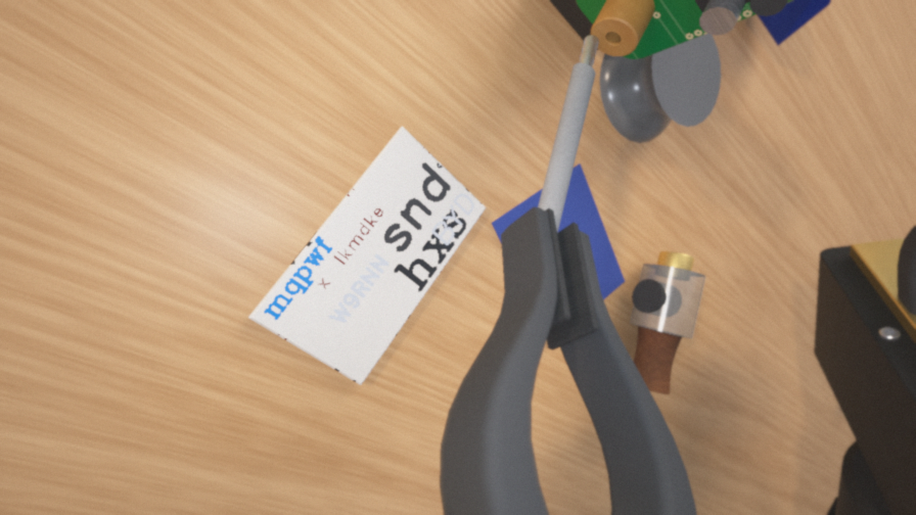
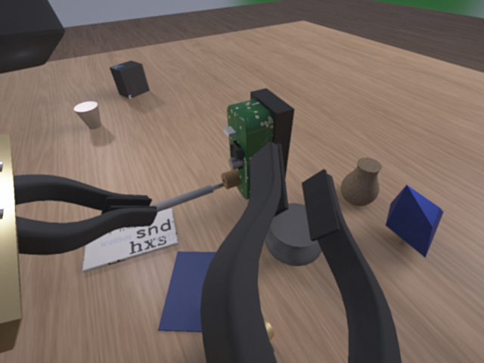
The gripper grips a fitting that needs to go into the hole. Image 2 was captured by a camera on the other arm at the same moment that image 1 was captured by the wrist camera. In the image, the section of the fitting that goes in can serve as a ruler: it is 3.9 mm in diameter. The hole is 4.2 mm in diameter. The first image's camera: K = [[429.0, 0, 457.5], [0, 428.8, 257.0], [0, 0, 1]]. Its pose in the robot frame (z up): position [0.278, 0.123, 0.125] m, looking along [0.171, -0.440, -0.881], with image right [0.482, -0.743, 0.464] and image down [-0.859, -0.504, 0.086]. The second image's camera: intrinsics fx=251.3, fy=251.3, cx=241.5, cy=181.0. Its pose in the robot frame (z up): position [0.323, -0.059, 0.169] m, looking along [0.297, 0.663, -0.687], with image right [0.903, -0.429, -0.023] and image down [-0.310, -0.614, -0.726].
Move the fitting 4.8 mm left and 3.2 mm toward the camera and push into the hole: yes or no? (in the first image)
No. That move goes the wrong way. Tilt the fitting's back end 12.9° left and 3.0° away from the camera, pivoting on its tip. Shift the fitting 4.8 mm right and 3.2 mm toward the camera. Then guide it straight in.
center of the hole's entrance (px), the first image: (613, 38)
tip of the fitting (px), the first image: (591, 40)
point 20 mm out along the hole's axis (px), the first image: (580, 99)
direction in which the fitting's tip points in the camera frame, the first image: [0.27, -0.94, 0.23]
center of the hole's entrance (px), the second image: (224, 181)
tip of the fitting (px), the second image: (222, 184)
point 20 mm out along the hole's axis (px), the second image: (198, 190)
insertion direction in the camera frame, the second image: [0.90, -0.31, 0.30]
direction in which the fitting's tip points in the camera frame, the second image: [0.81, -0.29, 0.51]
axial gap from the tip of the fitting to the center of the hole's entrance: 0.6 mm
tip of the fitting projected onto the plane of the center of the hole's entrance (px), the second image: (223, 184)
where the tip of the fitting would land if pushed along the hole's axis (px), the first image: (592, 38)

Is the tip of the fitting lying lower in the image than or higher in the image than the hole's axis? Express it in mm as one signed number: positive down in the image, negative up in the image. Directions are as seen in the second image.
1.8

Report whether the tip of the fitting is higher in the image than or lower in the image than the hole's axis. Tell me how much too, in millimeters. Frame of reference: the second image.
lower, 1.8 mm
